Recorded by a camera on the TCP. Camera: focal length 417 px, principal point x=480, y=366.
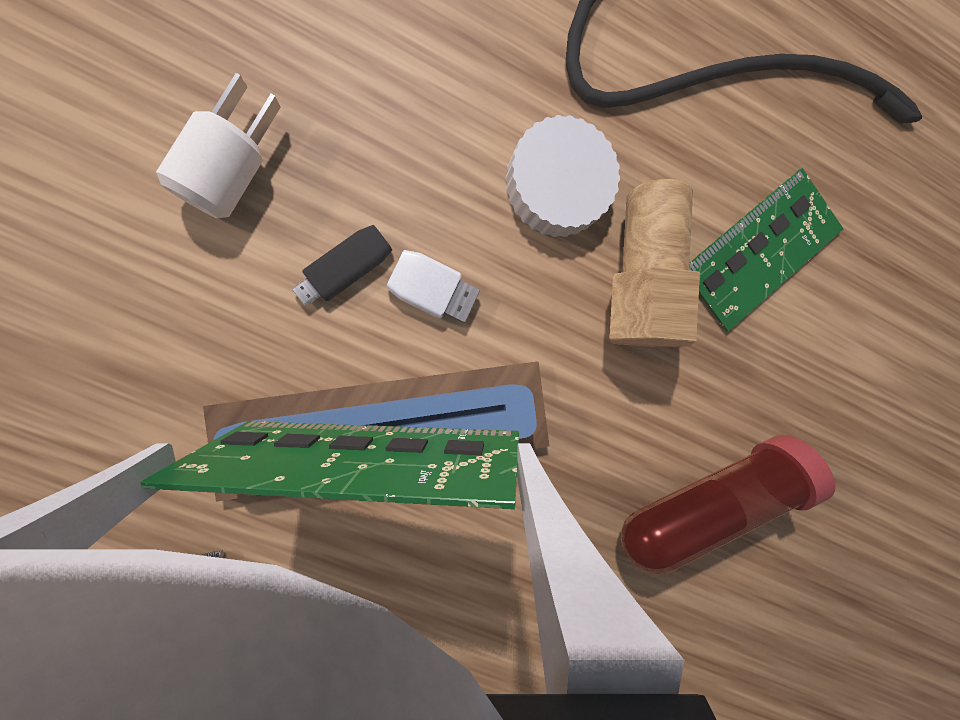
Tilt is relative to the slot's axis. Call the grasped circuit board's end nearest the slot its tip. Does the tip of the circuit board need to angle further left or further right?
Further left
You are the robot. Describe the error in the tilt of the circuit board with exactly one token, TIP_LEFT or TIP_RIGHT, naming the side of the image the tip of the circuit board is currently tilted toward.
TIP_RIGHT
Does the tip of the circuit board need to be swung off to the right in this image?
No.
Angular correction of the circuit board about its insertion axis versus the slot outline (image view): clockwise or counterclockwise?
counterclockwise
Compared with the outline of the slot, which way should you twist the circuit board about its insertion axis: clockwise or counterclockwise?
Twist it counterclockwise.
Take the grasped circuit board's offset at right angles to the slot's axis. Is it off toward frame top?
Yes
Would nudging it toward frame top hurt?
Yes
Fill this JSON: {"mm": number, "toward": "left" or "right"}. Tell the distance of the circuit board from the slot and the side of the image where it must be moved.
{"mm": 3.9, "toward": "right"}
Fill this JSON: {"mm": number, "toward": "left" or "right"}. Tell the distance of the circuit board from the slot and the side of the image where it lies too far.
{"mm": 3.9, "toward": "left"}
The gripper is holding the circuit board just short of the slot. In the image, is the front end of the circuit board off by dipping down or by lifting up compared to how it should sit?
up
